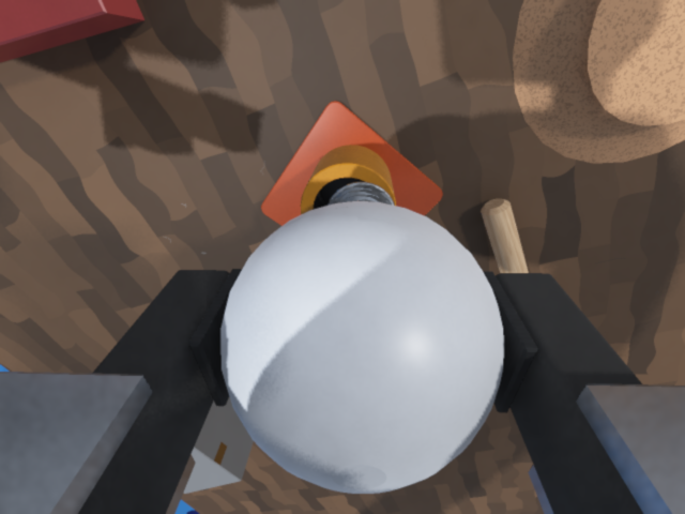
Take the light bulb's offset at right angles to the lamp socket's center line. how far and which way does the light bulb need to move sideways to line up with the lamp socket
5.0 mm left

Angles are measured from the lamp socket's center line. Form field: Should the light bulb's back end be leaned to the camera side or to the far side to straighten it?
The back end should be leaned 2° to the camera side.

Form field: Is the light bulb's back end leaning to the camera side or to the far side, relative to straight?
The back end leans 2° to the far side.

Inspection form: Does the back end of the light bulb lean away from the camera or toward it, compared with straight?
The back end leans 2° away from the camera.

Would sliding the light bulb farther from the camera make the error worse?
No

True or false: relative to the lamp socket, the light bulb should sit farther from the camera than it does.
True

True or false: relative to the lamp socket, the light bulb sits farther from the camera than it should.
False
